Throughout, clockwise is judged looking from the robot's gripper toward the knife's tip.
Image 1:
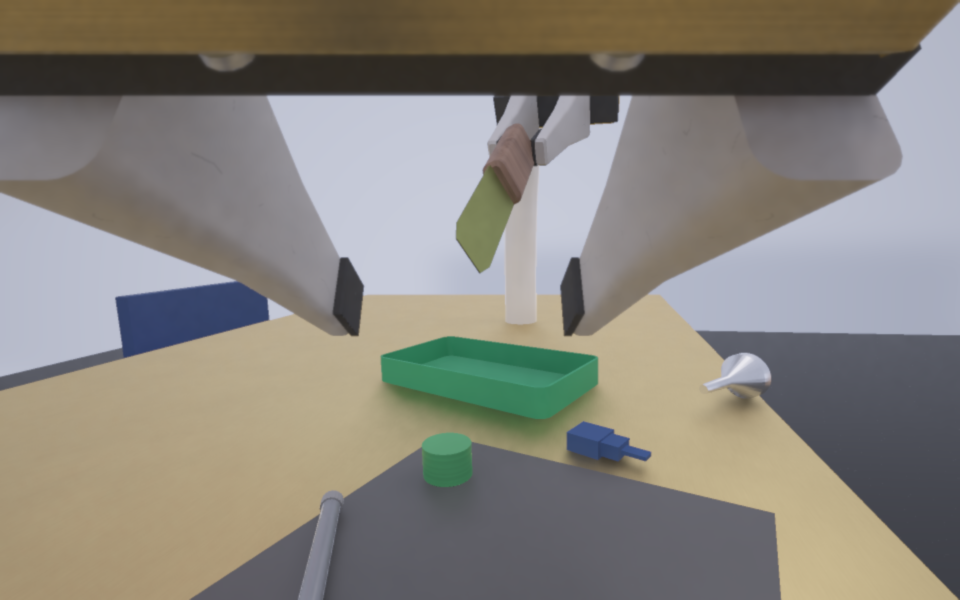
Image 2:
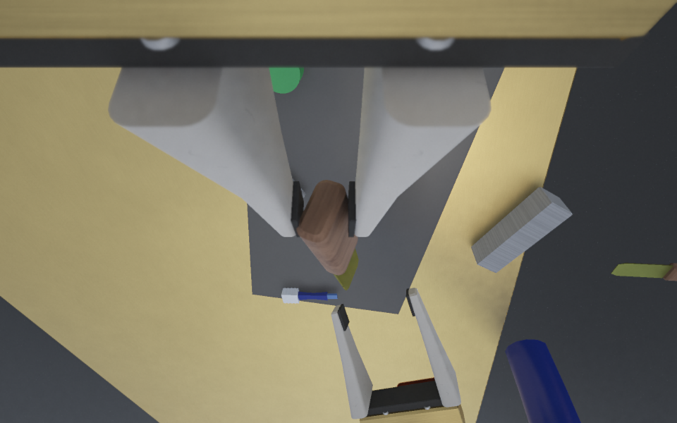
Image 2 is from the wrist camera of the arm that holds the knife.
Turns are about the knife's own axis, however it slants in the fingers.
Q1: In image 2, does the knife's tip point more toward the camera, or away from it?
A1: Away
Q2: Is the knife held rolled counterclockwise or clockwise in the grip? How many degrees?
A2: Clockwise, 23°
